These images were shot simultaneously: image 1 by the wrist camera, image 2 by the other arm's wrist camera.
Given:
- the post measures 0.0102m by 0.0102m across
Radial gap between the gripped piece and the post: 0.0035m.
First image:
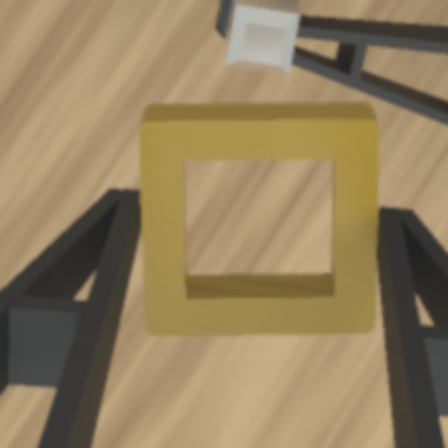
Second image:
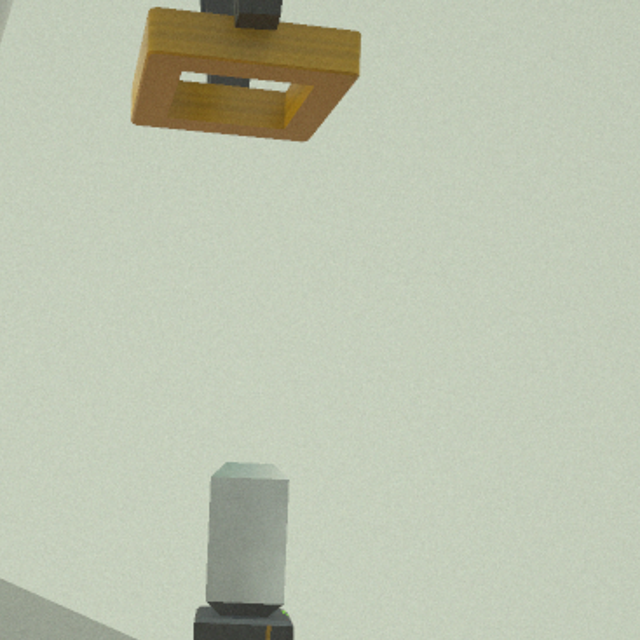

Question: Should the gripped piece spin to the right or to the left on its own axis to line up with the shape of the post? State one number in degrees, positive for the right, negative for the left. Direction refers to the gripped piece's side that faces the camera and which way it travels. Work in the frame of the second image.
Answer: -10
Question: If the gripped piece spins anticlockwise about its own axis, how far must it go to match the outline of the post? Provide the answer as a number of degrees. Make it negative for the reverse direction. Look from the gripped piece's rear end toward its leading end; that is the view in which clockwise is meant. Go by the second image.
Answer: -10
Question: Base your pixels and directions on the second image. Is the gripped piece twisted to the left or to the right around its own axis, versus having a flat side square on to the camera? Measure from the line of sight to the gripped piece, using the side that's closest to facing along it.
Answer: right
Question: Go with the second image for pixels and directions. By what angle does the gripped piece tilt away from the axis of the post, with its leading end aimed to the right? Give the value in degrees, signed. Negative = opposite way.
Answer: 0
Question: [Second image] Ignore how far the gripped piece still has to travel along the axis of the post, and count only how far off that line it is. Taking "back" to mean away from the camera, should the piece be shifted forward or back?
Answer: forward
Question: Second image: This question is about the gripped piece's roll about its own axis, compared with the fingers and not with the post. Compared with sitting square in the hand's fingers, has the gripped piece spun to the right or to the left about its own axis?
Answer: right
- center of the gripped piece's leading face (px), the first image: (258, 208)
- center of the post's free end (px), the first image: (262, 44)
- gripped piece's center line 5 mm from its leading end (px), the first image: (259, 227)
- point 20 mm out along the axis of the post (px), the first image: (265, 90)
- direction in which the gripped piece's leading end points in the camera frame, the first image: [-0.01, -0.25, 0.97]
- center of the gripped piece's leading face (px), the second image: (236, 102)
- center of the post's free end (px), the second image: (249, 463)
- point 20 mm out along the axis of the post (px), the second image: (255, 315)
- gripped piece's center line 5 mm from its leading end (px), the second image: (238, 66)
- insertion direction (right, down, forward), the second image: [-0.04, 1.00, 0.00]
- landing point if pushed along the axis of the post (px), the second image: (221, 462)
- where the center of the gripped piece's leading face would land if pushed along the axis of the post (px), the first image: (253, 65)
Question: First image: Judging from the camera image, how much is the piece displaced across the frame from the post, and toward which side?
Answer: 1.7 mm toward the left
